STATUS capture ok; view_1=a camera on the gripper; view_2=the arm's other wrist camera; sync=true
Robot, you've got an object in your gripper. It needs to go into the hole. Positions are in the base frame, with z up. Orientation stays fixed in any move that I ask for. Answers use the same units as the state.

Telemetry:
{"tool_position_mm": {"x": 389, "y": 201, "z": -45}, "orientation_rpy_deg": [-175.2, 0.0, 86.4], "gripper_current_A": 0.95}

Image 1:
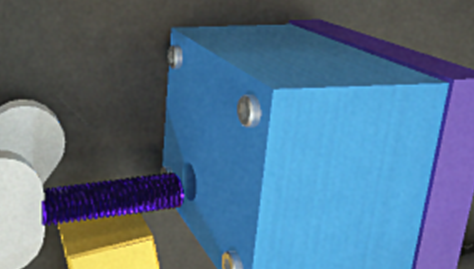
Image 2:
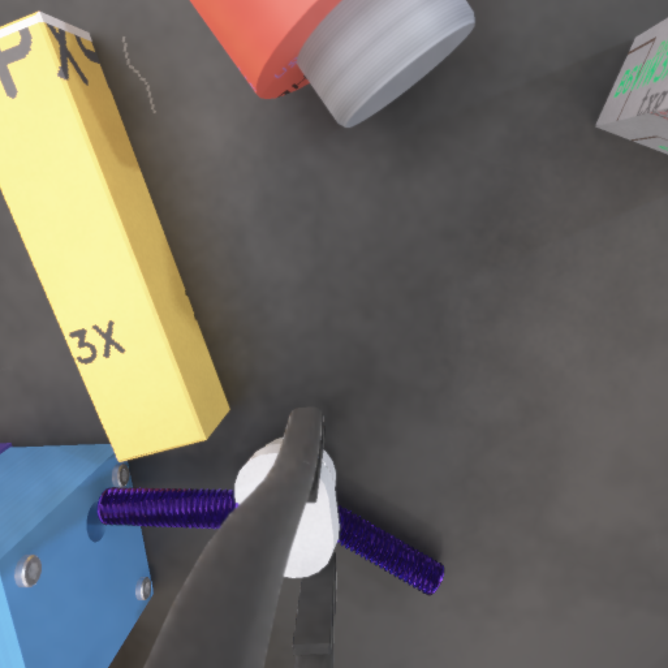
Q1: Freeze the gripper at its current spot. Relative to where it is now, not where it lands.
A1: {"x": 0, "y": 0, "z": 0}
